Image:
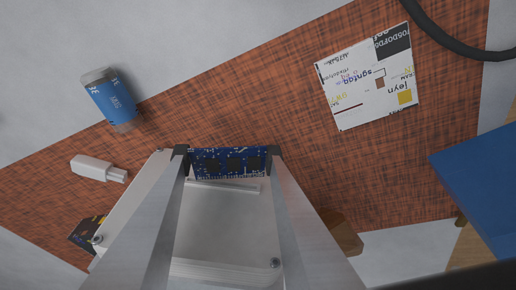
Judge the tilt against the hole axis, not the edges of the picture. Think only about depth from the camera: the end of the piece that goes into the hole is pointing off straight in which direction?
Away from the camera
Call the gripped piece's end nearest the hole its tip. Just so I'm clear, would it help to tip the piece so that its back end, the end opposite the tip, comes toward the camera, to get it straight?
No
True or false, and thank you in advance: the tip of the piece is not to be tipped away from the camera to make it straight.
True
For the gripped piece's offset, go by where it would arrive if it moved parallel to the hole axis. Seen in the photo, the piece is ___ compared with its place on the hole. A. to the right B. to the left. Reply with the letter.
A
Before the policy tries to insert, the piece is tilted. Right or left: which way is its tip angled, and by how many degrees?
Right, 4 degrees
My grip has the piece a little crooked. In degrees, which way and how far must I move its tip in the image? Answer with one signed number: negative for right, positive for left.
4°
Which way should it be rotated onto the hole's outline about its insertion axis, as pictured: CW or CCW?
CW
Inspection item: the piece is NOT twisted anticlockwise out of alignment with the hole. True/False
False
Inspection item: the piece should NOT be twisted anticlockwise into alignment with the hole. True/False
True
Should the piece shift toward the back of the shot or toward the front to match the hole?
Toward the front
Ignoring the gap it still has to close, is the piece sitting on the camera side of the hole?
No
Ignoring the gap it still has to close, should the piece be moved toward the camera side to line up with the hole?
Yes
